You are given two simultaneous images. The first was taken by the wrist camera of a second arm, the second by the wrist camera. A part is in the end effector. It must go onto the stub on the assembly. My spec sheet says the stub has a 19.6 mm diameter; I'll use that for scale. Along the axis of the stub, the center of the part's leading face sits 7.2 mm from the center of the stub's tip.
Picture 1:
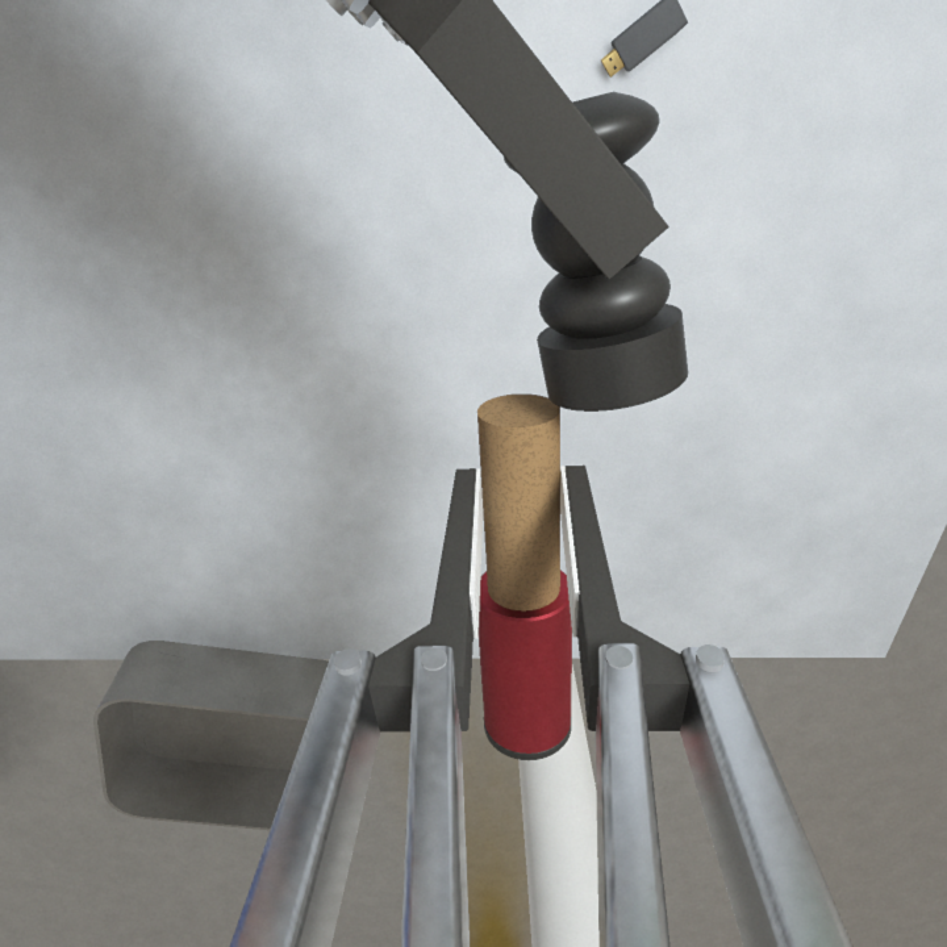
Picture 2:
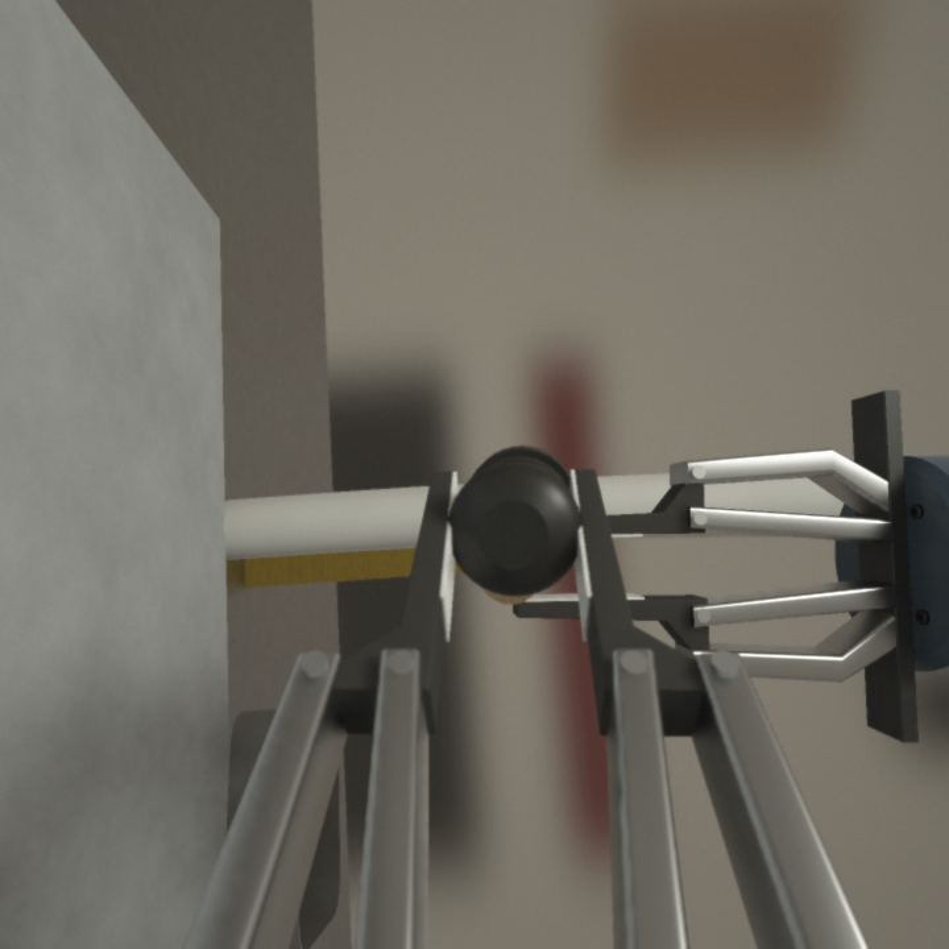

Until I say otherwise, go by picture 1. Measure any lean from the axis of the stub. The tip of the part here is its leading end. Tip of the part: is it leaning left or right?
Right.
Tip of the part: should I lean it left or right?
Left.
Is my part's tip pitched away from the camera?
No.
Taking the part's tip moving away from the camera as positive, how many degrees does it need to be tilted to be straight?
2°
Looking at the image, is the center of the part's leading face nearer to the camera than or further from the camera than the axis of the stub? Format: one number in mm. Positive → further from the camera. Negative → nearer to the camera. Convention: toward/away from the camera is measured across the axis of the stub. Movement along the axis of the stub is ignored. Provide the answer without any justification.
-2.1
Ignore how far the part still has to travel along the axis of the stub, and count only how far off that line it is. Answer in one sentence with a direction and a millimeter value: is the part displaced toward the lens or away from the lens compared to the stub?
It is displaced 2.1 mm toward the lens.
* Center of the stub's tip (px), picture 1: [518, 409]
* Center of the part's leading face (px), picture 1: [616, 383]
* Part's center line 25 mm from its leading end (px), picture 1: [599, 271]
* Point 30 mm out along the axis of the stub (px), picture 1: [514, 280]
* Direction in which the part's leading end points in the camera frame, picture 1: [0.23, 0.88, 0.42]
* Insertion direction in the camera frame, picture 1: [0.06, 0.87, 0.48]
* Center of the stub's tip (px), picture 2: [510, 571]
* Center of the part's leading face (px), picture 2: [522, 498]
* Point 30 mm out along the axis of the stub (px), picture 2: [509, 580]
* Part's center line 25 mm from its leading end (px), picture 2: [518, 511]
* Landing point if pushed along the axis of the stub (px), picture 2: [521, 498]
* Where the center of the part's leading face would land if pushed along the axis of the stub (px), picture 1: [615, 413]
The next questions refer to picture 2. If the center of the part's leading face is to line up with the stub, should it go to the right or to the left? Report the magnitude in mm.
3.6 mm left
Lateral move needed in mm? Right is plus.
-3.6 mm
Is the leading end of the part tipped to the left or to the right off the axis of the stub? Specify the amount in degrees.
3° right
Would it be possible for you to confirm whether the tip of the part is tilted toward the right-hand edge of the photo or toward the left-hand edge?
It is tilted toward the right-hand edge.
